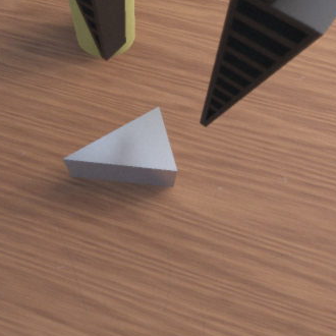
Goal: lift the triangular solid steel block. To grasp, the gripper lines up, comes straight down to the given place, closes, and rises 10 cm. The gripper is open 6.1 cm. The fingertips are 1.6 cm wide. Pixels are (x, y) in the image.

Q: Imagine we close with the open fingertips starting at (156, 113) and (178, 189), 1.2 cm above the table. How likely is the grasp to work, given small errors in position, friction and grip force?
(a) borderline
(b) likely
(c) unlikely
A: b
